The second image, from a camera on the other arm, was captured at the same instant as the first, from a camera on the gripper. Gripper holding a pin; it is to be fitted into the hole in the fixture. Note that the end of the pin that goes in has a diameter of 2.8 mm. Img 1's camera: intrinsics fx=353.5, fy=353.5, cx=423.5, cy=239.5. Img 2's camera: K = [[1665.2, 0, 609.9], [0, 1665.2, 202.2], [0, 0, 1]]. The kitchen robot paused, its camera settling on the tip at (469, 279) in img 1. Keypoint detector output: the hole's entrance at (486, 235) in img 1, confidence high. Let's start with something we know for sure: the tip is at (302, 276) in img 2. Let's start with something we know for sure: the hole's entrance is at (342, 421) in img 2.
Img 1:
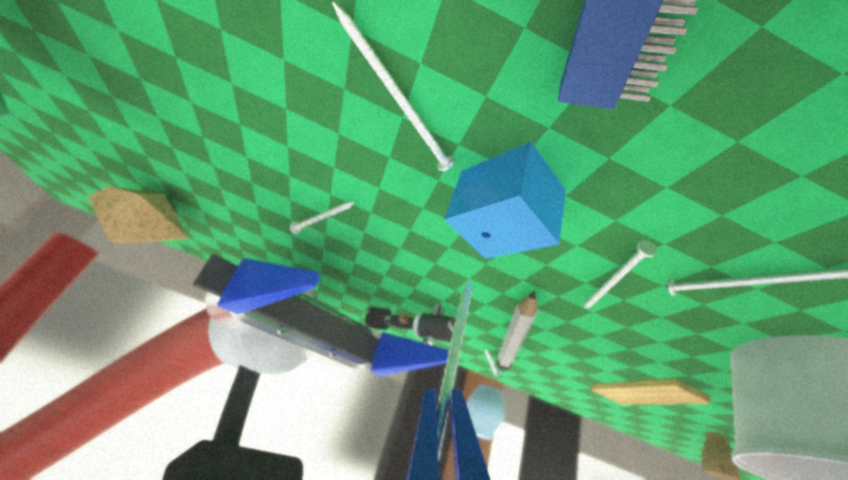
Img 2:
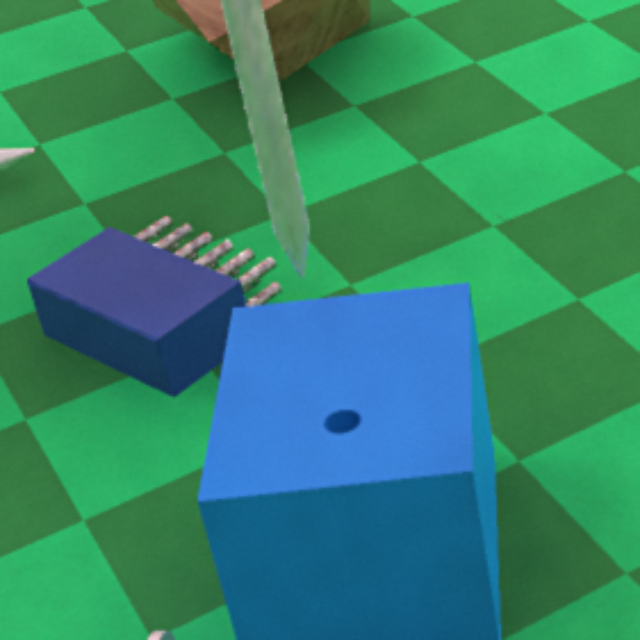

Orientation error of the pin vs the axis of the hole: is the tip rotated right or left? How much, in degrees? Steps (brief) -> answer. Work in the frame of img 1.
Tip at (469, 279)
30 mm back along its center line: (447, 384)
If it were straight, that would be at (441, 385)
The difference has a component of 6.3 px right
At about 4.21 px/mm, that's 6.3 / 4.21 = 1.5 mm
Its rear end leans asin(1.5 / 30) = 3° that way, so its tip points left
So: left, 3°

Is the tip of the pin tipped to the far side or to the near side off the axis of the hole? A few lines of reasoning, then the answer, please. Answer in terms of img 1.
If it were straight, the pin would be seen about 63° from end-on
It's seen about 58° from end-on
Its rear end leans 63 - 58 = 5° to the near side, so its tip points to the far side
So: far side

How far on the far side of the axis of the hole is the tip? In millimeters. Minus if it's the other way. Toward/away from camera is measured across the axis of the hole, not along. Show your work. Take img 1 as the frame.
Img 1: tip at (469, 279), hole at (486, 235)
Img 2: tip at (302, 276), hole at (342, 421)
Let g be the gap along the axis, d the offset away from img 1's camera, and s the offset to the right in img 1
s ≈ -1.4 mm
In img 1 it looks 13.6 mm out along the axis: 0.82 g + 0.57 d = 13.6
In img 2 it looks 11.8 mm out along the axis: 0.78 g - 0.51 d + 0.37 s = 11.8
Solving: g = 16.2 mm, d = 0.6 mm
So: +0.6

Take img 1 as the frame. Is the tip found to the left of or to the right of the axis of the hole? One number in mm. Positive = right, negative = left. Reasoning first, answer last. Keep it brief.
Tip at (469, 279), hole at (486, 235)
Gap along the axis ≈ 16.2 mm
Pushed straight in, it lands at (481, 235)
Its miss has a component of 4.5 px left
Scale that way ≈ 3.25 px/mm
Offset = 4.5 / 3.25 = 1.4 mm
So: -1.4
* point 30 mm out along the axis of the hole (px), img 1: (462, 324)
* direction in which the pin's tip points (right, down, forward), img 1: [0.25, -0.76, 0.60]
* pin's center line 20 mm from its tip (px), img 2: (249, 41)
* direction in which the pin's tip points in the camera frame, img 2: [0.11, 0.88, 0.46]
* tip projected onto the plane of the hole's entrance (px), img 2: (335, 433)
